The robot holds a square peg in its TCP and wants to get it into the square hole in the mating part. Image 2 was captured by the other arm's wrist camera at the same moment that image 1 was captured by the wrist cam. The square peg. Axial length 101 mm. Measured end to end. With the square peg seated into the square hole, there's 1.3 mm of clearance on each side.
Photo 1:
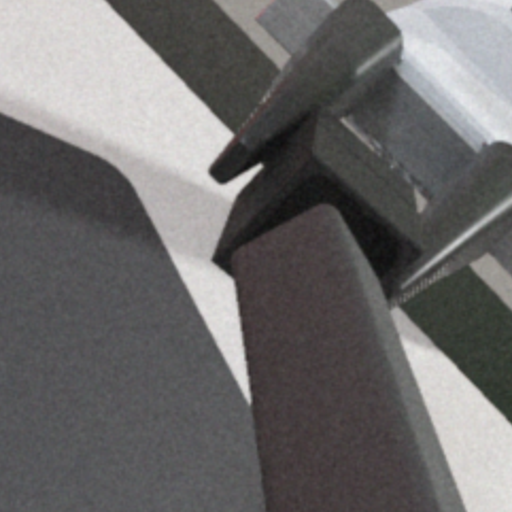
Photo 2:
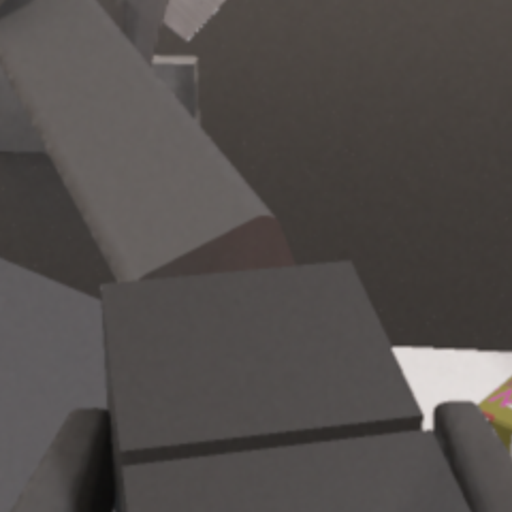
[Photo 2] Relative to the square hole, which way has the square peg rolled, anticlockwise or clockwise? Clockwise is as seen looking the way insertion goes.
Clockwise

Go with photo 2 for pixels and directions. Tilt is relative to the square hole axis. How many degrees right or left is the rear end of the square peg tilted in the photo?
11° left.

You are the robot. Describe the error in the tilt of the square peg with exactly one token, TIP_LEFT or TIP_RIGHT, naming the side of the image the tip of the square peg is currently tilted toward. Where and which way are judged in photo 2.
TIP_RIGHT

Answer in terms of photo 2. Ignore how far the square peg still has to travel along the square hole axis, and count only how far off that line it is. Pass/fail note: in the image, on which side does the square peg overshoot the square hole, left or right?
Right

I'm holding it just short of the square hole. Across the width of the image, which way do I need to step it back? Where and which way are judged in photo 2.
To the left.

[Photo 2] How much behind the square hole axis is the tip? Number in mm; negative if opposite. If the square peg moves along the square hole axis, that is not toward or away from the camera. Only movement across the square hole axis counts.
0

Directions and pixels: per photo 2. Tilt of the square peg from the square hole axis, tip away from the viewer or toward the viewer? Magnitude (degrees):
3° away

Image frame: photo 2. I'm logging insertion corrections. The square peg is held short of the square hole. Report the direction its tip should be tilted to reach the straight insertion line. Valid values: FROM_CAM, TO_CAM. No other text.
TO_CAM

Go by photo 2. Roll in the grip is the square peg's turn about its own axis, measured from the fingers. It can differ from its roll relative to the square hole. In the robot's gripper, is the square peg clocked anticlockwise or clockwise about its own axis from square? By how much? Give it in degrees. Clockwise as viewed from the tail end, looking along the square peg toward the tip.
26° anticlockwise
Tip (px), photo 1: (306, 273)
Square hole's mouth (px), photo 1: (318, 257)
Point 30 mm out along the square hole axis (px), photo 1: (311, 318)
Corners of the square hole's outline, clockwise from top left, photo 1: (312, 169), (407, 253), (323, 340), (228, 260)
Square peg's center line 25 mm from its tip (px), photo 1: (326, 350)
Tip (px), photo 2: (226, 306)
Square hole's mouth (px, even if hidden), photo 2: (228, 374)
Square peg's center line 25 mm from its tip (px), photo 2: (160, 207)
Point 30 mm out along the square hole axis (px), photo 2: (191, 233)
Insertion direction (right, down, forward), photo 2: [0.20, 0.39, -0.90]
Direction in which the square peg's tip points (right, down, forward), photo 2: [0.39, 0.38, -0.84]
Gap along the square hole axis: 13 mm
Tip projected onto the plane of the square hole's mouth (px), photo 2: (245, 373)
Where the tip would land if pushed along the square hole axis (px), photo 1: (309, 250)

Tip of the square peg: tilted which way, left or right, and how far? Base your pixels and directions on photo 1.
9° to the left
